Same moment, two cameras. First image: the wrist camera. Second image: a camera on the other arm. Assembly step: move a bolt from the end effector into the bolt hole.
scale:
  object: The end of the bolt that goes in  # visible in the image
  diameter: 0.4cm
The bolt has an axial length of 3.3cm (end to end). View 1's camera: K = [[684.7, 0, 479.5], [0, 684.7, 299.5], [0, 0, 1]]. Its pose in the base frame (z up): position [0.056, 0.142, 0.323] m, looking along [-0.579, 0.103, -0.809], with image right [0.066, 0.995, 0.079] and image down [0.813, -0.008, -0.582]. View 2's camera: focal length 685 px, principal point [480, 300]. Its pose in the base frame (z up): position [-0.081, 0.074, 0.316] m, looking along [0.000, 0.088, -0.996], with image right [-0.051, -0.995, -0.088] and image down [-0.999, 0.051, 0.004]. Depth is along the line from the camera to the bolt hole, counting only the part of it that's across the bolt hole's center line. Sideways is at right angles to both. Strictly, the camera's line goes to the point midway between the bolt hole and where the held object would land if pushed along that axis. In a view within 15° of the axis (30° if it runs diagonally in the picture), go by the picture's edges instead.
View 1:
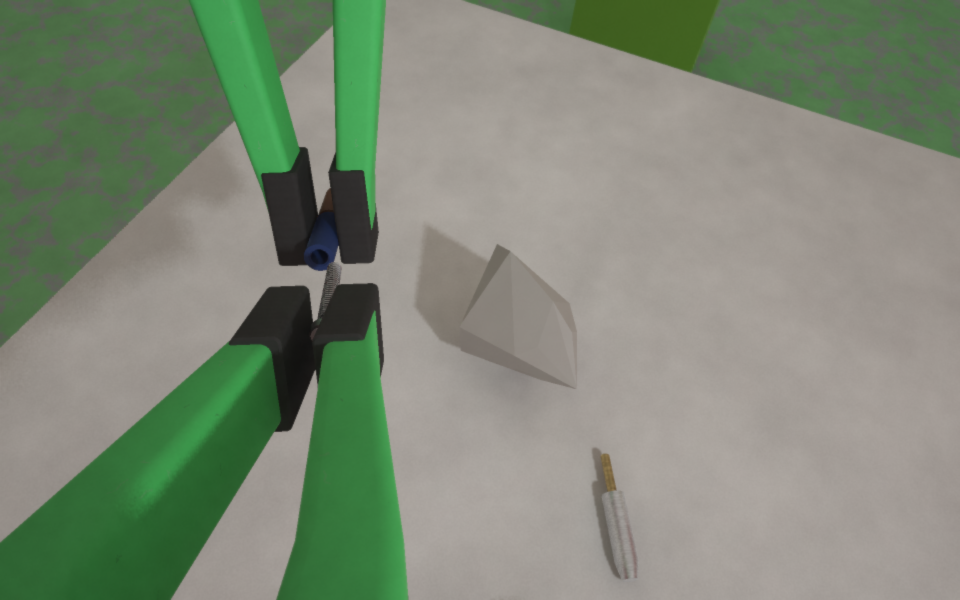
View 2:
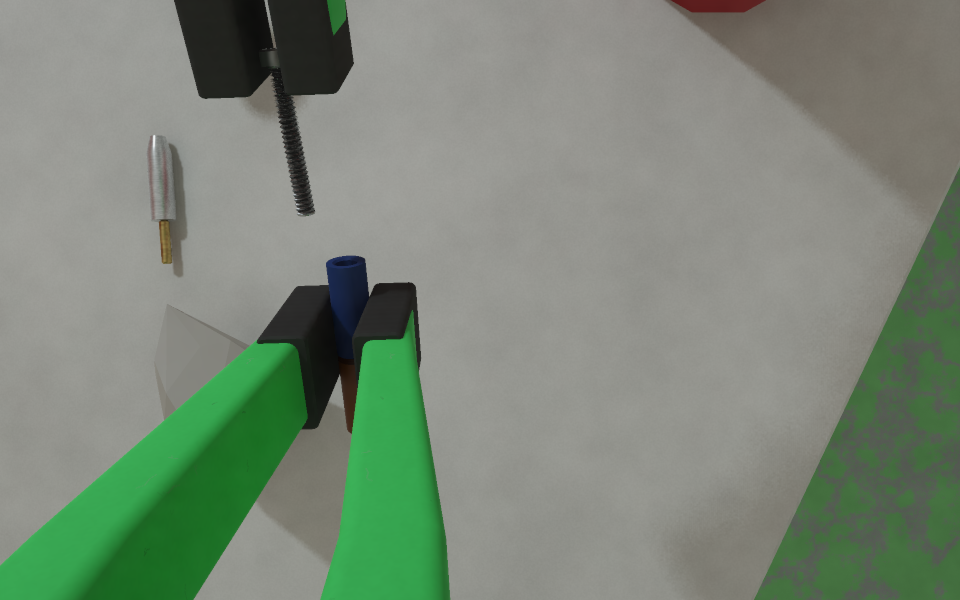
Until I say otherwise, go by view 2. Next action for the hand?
Swing the bolt's rear end 3° to the right, pivoting on its tip. Move the bolt 7.0 mm to the right and 1.5 mm away from the viewer. Then push it straight in.

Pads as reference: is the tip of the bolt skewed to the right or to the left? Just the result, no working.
Right

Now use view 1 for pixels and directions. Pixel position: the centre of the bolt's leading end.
[334, 268]

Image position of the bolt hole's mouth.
[319, 257]

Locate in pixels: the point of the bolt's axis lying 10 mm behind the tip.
[331, 286]

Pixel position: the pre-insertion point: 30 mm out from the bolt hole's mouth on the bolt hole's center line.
[300, 315]

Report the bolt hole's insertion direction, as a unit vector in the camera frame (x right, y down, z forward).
[-0.05, -0.53, 0.84]

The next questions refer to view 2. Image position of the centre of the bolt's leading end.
[306, 214]

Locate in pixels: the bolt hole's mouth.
[345, 261]

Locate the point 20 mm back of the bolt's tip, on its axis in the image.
[287, 117]

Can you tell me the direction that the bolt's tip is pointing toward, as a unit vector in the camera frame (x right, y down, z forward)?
[0.09, 0.92, 0.39]

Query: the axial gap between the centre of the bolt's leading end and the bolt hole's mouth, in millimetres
11.9

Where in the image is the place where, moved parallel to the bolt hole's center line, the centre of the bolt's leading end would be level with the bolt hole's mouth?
[313, 267]

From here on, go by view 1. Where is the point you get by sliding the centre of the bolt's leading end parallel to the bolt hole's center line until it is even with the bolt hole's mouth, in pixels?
[340, 247]

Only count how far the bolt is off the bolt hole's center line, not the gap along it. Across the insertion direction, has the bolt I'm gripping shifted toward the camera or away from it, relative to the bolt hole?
It has shifted toward the camera.
